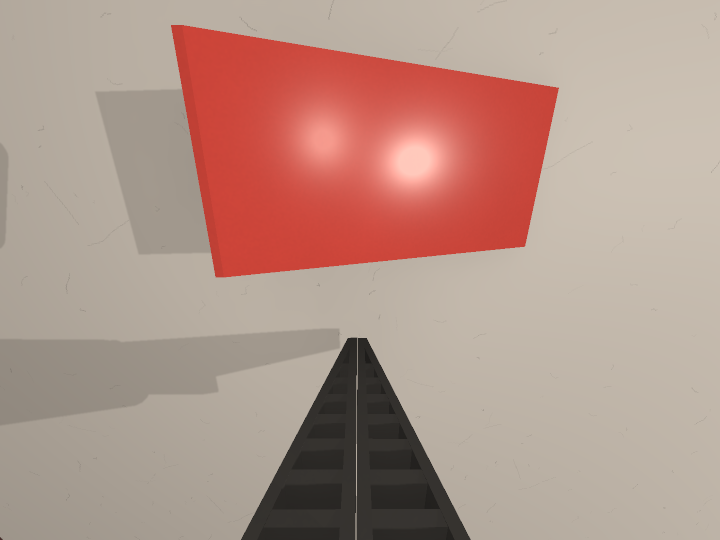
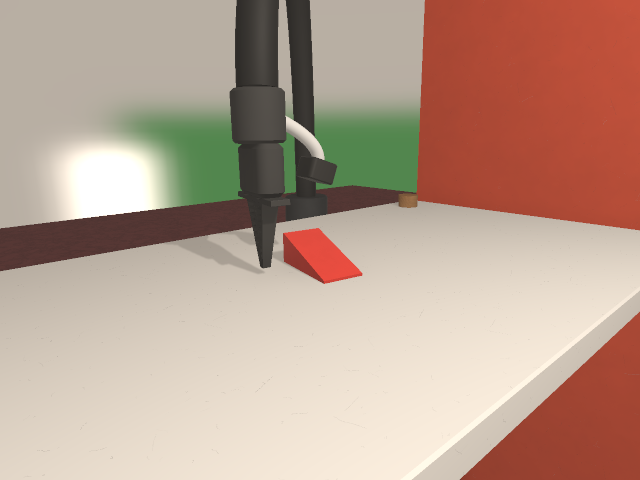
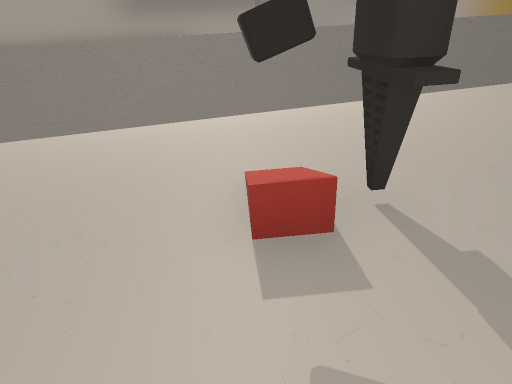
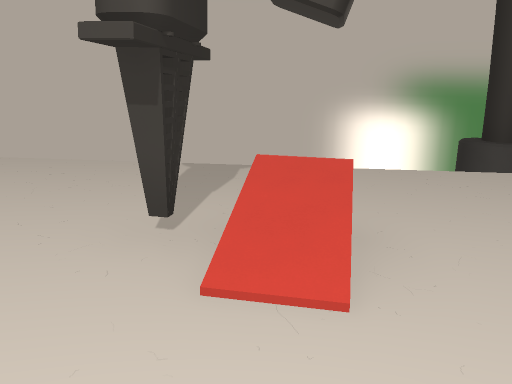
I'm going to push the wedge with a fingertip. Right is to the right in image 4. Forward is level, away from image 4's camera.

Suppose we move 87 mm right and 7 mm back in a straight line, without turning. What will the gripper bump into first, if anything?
The wedge
